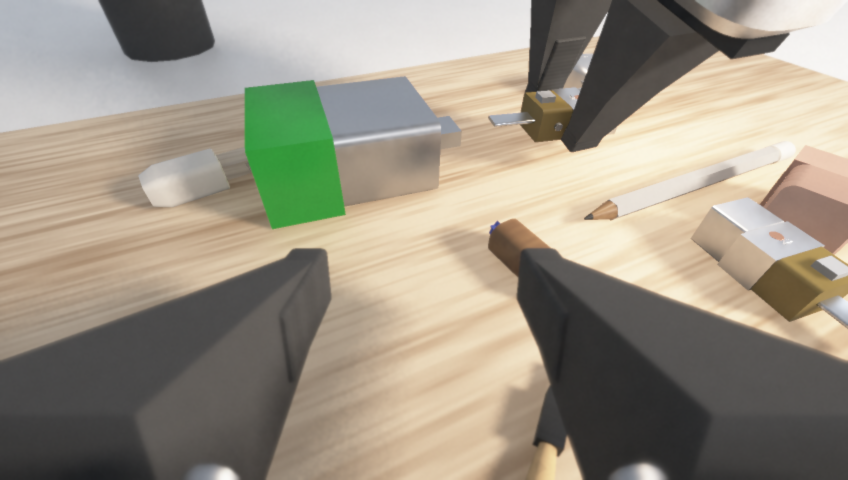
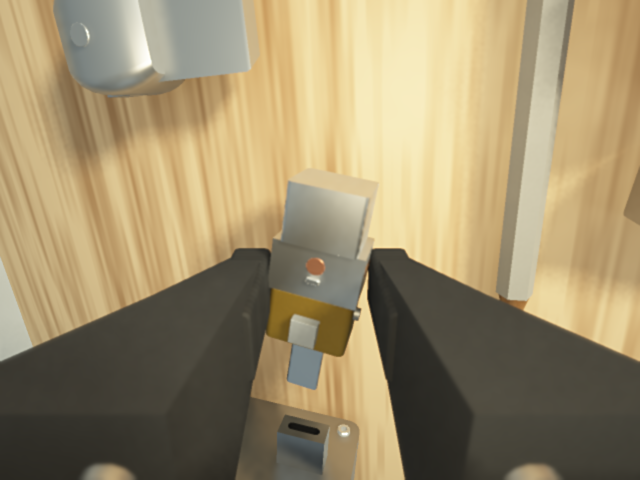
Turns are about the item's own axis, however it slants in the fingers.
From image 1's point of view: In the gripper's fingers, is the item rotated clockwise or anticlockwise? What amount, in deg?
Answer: 15.0° anticlockwise
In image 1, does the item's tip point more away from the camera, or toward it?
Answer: toward
